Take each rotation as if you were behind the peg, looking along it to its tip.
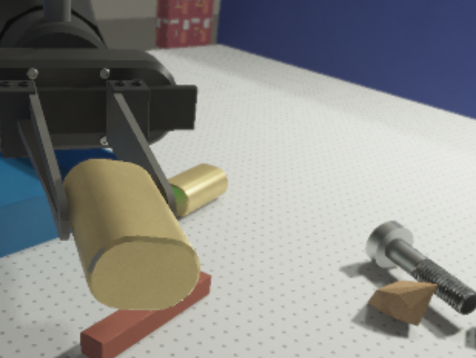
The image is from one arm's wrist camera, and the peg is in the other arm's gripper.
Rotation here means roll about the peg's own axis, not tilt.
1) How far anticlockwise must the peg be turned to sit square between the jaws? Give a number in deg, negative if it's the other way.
-10
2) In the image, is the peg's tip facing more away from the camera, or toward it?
toward
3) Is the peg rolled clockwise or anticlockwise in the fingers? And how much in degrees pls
10° anticlockwise
